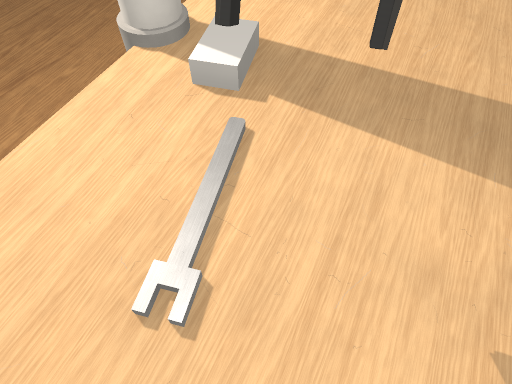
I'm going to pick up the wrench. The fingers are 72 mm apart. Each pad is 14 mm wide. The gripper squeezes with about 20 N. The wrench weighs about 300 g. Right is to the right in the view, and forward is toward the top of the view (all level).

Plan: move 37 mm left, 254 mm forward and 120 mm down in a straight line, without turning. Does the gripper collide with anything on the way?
No.
